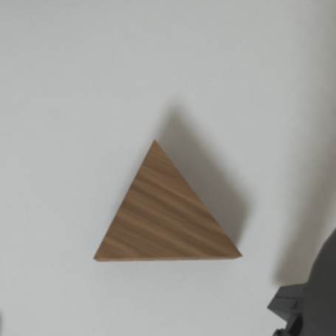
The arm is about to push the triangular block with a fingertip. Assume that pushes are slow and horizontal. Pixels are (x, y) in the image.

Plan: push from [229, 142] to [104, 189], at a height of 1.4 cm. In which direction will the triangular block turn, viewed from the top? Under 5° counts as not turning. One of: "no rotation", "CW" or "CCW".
CCW
